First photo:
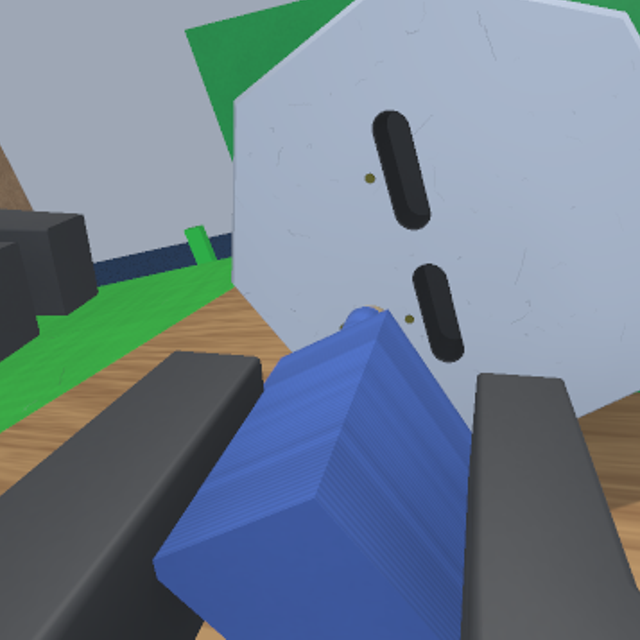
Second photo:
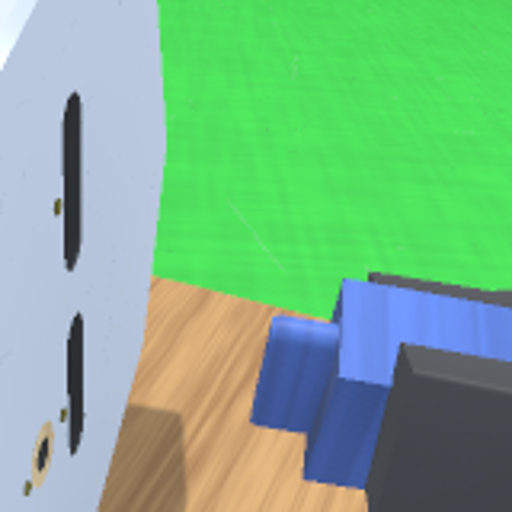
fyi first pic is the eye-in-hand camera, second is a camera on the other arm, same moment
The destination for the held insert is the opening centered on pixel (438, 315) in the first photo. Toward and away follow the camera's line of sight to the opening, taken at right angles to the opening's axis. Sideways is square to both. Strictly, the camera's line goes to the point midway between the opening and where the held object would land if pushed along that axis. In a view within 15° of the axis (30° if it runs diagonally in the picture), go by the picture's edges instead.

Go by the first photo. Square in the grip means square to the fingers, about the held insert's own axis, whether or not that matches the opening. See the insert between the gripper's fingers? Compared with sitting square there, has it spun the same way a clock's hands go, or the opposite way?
It has spun the opposite way to a clock's hands, by 32°.
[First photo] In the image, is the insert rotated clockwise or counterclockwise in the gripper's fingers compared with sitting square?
counterclockwise
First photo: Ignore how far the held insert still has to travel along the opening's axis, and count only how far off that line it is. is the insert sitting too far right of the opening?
no
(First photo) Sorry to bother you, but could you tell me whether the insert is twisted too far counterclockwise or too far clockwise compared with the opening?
Counterclockwise
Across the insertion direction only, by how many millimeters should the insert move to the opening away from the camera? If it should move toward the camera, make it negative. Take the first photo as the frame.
+7 mm
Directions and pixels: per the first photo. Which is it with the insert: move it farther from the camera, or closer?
Move it farther from the camera, 7 mm.
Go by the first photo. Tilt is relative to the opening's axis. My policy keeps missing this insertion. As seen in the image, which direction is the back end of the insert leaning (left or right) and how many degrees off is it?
Right, 5 degrees
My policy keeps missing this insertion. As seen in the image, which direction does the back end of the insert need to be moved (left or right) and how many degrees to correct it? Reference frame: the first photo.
Left, 5 degrees
